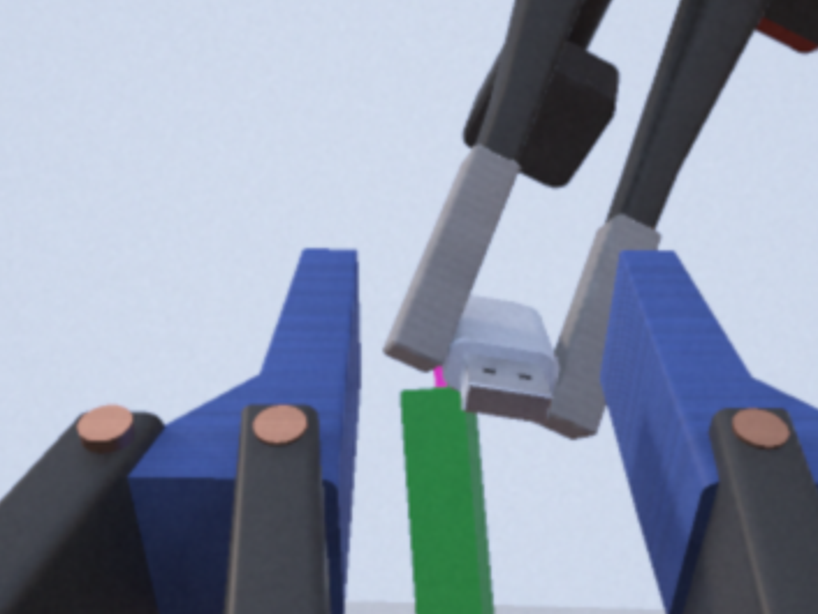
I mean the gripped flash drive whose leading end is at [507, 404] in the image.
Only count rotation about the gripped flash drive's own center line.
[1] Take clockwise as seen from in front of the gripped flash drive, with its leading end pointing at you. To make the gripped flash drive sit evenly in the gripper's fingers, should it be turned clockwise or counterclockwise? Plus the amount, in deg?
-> Clockwise, 16°
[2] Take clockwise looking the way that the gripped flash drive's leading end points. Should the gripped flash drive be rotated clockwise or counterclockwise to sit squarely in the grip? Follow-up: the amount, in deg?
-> Counterclockwise, 16°
